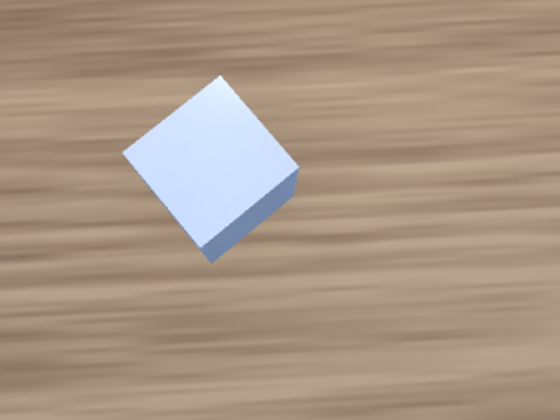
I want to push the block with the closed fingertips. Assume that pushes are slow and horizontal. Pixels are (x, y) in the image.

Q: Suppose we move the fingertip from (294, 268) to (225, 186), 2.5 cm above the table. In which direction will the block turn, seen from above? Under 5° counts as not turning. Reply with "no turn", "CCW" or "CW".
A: no turn
